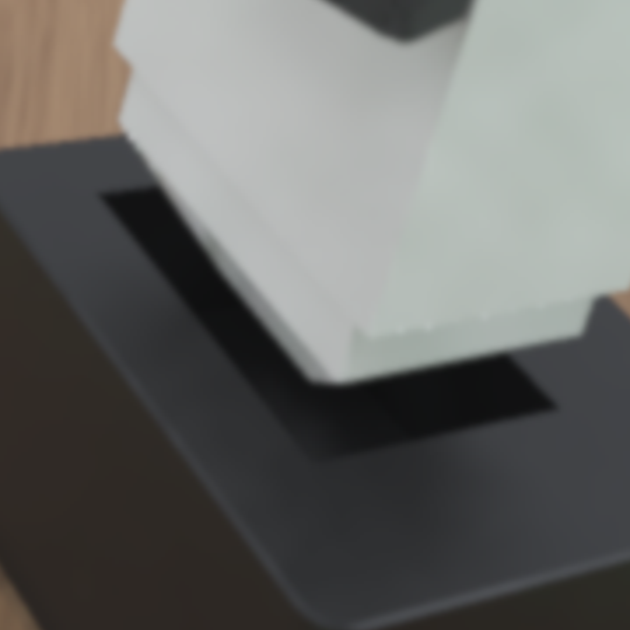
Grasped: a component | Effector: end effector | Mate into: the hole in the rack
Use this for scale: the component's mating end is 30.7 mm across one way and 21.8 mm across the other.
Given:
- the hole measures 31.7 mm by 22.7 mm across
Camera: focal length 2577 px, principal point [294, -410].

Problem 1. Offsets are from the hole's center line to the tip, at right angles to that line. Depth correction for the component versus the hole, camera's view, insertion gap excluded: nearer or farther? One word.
farther
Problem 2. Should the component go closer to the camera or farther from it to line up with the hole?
Farther
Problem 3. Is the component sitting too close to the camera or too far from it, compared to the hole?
Too close
